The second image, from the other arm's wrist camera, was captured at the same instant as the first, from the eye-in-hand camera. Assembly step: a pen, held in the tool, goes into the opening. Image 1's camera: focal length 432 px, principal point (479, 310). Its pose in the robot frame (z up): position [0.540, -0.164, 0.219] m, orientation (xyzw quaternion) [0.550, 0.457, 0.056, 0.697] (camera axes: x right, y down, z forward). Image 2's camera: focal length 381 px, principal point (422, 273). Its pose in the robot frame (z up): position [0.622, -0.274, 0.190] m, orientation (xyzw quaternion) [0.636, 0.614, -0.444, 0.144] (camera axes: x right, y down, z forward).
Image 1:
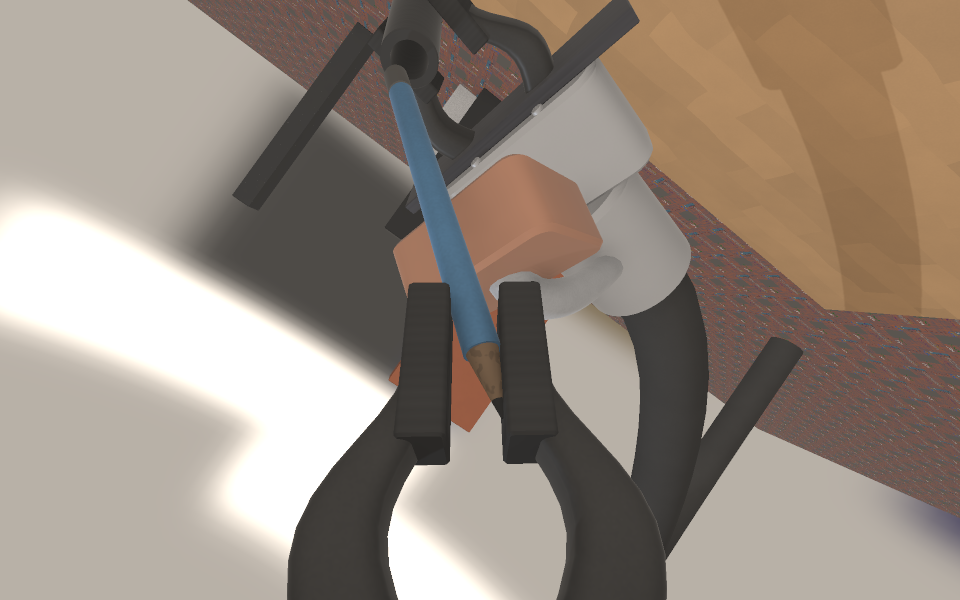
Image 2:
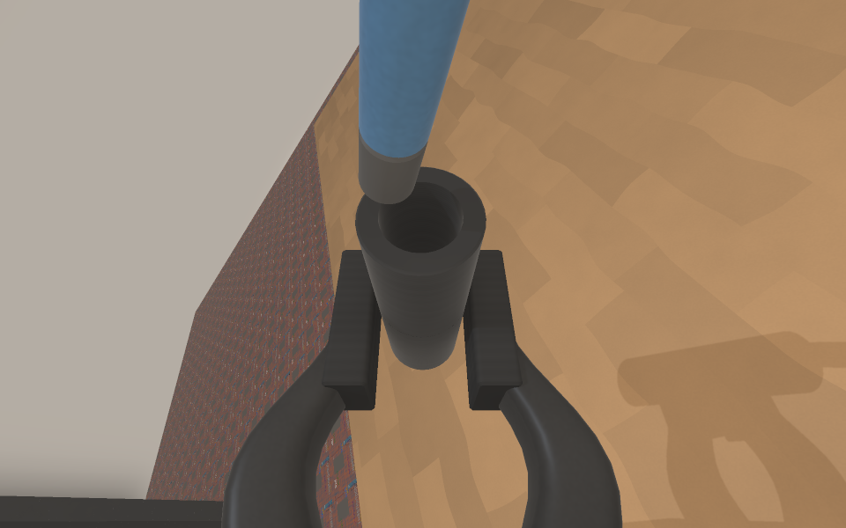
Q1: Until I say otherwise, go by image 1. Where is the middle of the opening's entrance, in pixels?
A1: (409, 60)
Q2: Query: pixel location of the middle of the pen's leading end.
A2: (395, 75)
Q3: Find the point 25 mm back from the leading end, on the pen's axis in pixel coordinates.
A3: (408, 116)
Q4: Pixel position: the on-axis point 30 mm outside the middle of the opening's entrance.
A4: (401, 108)
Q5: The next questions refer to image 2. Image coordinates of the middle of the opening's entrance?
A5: (420, 215)
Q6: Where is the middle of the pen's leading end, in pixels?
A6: (386, 181)
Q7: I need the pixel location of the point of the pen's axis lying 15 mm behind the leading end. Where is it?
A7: (397, 108)
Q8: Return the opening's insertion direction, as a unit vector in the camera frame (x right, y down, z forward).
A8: [0.01, 0.44, 0.90]
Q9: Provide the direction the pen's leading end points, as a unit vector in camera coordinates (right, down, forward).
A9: [-0.16, 0.26, 0.95]
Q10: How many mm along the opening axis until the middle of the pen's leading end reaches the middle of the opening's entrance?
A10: 5.8 mm
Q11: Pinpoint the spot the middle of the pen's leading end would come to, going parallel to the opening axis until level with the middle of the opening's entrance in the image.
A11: (390, 206)
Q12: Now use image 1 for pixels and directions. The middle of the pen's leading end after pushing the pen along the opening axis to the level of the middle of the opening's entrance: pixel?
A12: (396, 66)
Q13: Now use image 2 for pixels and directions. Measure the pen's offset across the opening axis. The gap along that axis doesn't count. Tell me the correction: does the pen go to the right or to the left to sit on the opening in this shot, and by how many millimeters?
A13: To the right, 4.5 millimeters
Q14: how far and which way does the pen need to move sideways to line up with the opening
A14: 4.5 mm right
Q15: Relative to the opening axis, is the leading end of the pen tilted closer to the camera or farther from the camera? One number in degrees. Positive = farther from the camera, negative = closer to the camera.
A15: 11
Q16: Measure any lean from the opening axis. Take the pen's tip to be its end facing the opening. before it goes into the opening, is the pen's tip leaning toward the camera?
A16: no
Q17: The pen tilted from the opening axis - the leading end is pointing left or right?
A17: left
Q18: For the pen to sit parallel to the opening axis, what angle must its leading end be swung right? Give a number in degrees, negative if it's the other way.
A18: 9
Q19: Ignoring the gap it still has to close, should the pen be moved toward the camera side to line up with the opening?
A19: Yes
